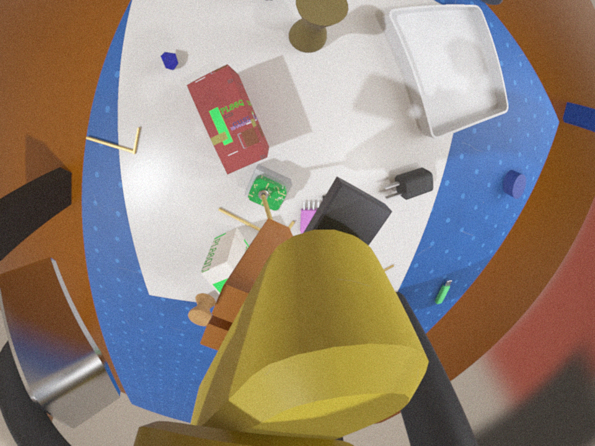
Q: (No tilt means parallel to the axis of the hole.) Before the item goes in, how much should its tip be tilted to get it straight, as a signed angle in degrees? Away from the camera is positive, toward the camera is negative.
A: +3°
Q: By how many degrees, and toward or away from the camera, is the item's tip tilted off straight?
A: 3 degrees, toward the camera.
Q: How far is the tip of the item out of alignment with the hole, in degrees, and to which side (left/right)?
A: 11 degrees, left
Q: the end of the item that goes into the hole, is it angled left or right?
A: left
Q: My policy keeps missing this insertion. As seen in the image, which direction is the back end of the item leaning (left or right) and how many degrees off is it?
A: Right, 11 degrees
